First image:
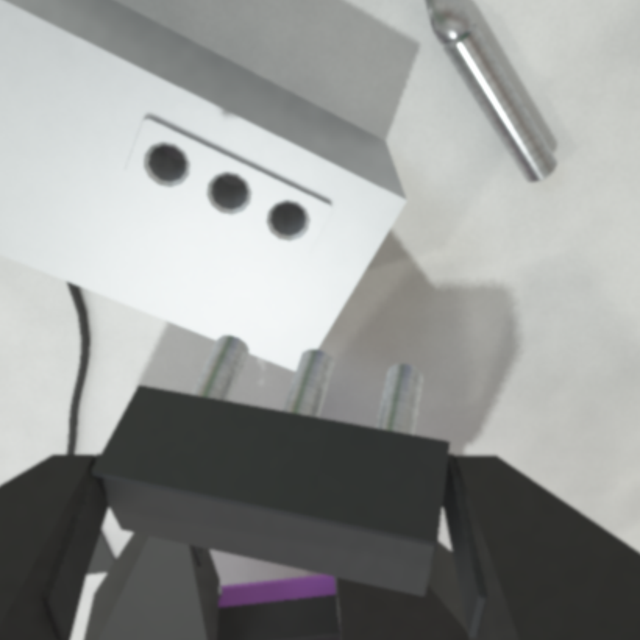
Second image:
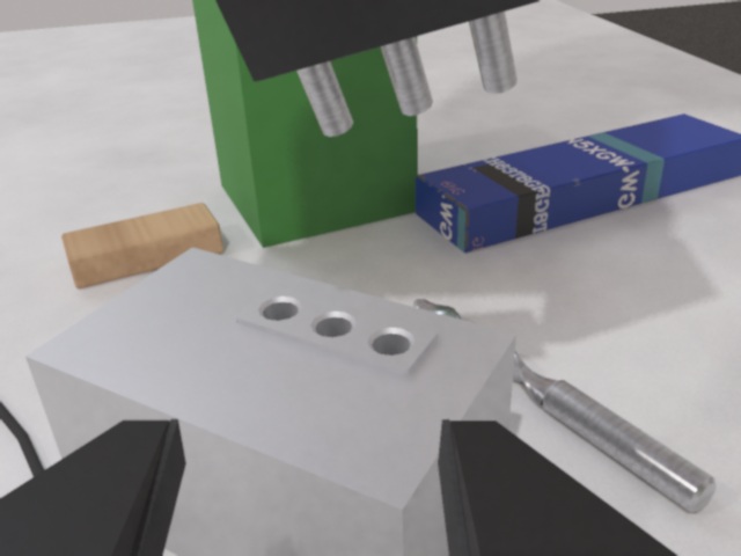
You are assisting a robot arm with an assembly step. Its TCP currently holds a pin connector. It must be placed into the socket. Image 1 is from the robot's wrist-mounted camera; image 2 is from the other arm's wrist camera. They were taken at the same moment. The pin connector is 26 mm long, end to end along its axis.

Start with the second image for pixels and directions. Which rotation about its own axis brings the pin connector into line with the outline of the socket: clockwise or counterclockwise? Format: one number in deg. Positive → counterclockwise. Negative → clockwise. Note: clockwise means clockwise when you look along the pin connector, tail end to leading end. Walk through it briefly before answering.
Across its leading end, its midline runs from [323, 130] to [515, 79]
Matched to the socket, that would run from [335, 104] to [511, 107]
So it's rolled about 26° counterclockwise
So: -26
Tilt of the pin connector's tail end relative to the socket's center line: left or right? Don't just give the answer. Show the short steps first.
Leading end at [417, 105]
10 mm back along its center line: [398, 43]
If it were straight, that would be at [416, 33]
The difference has a component of 19.7 px left
At about 7.42 px/mm, that's 19.7 / 7.42 = 2.7 mm
Its tail end leans asin(2.7 / 10) = 16° that way, so its leading end points right
So: left
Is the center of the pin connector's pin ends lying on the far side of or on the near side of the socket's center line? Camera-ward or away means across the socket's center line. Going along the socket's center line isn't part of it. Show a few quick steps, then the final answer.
The second image: leading end at [417, 105], socket at [333, 324]
The first image: leading end at [317, 360], socket at [229, 193]
Let g be the gap along the axis, d the offset away from the second image's camera, and s the offset to the right in the second image
s ≈ 15.0 mm
In the second image it looks 30.1 mm out along the axis: 0.82 g + 0.56 d - 0.04 s = 30.1
In the first image it looks 18.1 mm out along the axis: 0.37 g - 0.86 d - 0.34 s = 18.1
Solving: g = 43.2 mm, d = -8.4 mm
So: near side
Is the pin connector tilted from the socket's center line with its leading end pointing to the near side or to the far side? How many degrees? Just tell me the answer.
14° to the far side
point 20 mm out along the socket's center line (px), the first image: [217, 239]
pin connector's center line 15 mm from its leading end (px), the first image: [288, 453]
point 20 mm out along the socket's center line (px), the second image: [325, 226]
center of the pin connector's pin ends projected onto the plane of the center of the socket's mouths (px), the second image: [418, 348]
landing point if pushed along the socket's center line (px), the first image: [313, 231]
